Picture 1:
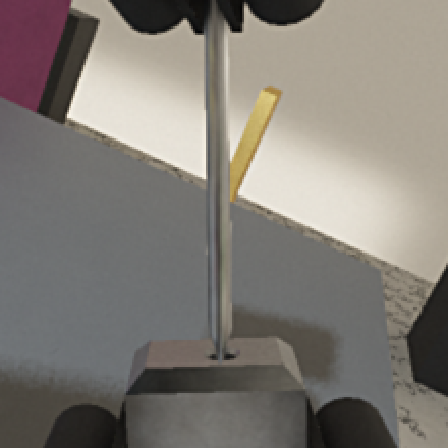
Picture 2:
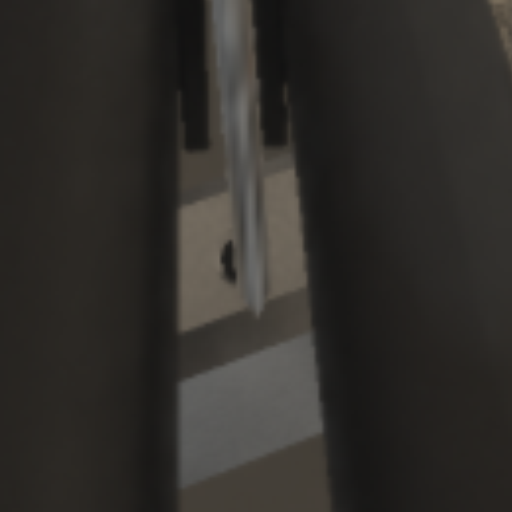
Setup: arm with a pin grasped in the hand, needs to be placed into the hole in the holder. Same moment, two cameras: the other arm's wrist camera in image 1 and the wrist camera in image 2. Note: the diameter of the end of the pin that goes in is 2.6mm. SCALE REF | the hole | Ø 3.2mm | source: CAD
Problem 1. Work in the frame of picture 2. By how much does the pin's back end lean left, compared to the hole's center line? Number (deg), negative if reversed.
1
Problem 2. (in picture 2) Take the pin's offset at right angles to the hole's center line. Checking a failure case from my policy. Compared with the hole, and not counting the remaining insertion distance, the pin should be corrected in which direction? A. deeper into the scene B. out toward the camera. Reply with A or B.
A
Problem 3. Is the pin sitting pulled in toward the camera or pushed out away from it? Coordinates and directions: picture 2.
Pulled in toward the camera, 4 mm.
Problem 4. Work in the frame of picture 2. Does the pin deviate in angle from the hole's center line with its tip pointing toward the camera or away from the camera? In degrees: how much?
toward, 9°
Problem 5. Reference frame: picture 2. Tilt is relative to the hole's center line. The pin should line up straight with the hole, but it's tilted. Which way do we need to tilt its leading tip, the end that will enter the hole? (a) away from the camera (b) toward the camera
a
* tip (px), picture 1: (220, 363)
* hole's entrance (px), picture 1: (221, 353)
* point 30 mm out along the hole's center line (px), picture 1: (213, 92)
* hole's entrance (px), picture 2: (241, 255)
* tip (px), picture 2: (256, 314)
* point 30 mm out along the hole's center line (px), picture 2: (230, 44)
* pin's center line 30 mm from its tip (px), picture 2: (234, 37)
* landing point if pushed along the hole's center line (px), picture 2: (256, 318)
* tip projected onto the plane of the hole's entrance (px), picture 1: (220, 368)
